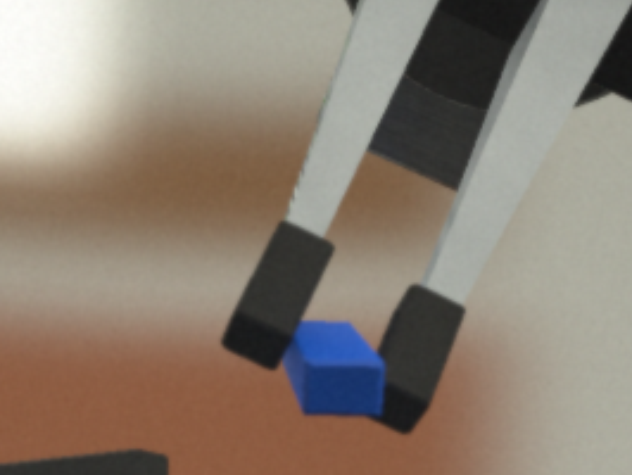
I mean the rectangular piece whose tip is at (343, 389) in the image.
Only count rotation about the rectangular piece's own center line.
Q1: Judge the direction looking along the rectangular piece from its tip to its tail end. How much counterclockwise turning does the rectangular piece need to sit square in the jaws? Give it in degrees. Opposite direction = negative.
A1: -23
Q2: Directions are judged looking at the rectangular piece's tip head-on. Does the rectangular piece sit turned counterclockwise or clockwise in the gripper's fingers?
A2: Counterclockwise
